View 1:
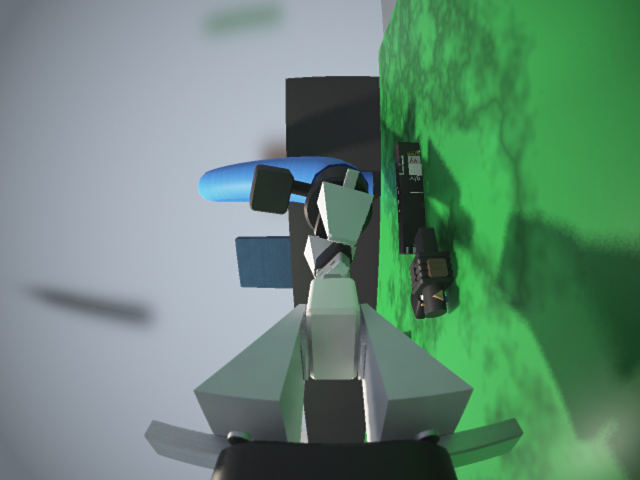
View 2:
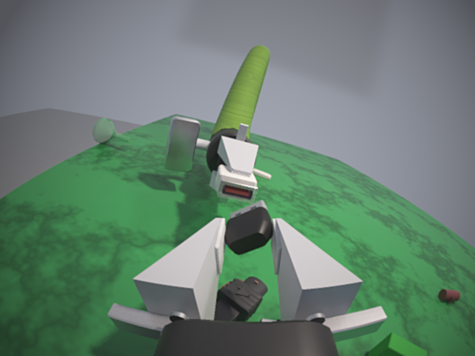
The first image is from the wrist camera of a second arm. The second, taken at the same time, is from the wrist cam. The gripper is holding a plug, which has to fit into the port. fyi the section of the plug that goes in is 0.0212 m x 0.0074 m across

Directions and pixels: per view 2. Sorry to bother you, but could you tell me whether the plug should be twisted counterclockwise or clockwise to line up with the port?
Clockwise

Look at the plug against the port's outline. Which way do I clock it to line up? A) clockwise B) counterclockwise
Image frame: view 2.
A

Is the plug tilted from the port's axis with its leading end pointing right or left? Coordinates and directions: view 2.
right

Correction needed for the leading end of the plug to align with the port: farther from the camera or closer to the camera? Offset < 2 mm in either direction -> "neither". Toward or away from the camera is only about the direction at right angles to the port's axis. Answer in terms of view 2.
neither

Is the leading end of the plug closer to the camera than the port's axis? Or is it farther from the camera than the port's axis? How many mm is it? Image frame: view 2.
farther, 1.3 mm

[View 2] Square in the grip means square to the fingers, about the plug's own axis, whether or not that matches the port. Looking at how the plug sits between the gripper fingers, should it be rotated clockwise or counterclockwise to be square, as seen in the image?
Clockwise

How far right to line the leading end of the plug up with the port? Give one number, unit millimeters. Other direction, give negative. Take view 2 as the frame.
-3.8

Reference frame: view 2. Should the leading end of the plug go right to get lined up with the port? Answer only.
no
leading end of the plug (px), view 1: (331, 277)
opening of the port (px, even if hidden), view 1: (333, 297)
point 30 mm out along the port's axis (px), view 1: (332, 269)
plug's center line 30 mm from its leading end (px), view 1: (333, 251)
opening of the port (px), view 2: (237, 192)
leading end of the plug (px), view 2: (248, 211)
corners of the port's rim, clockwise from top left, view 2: (223, 184), (253, 190), (250, 200), (221, 194)
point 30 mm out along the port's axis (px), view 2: (242, 213)
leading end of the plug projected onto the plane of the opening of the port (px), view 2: (243, 193)
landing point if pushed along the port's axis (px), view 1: (331, 305)
